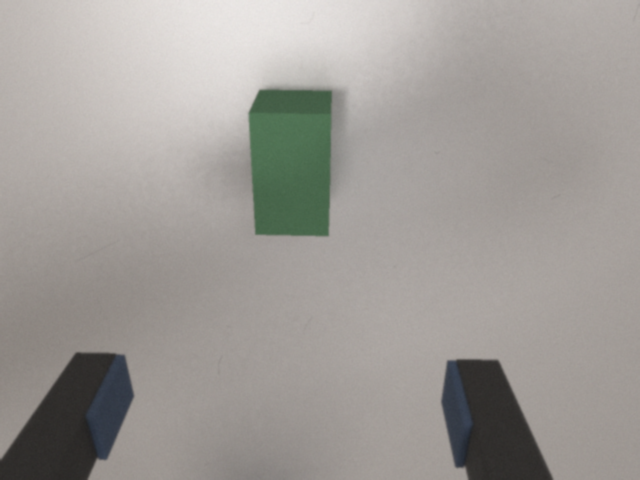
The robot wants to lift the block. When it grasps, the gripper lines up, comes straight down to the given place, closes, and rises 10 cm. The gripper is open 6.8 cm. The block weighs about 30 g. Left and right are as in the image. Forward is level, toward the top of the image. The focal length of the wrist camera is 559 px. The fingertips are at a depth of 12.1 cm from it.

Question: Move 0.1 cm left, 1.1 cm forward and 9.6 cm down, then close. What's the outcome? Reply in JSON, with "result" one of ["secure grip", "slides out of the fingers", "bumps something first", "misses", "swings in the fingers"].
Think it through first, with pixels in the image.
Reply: Open fingertips: [209, 163] and [400, 164]
Their height above the table: 1.7 cm
Way in: clear.
The fingers overlap it by 1.2 cm from their tips.
Width at the pads: 2.6 cm
Once gripped, the pads press on it head-on.
Weight: about 30 g
Center of mass: [293, 162], 0.1 cm horizontally from the middle of where it's gripped
The pads can hold that.
Answer: {"result": "secure grip"}

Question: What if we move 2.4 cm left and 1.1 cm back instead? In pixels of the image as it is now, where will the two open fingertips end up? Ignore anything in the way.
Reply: [34, 407] and [331, 413]
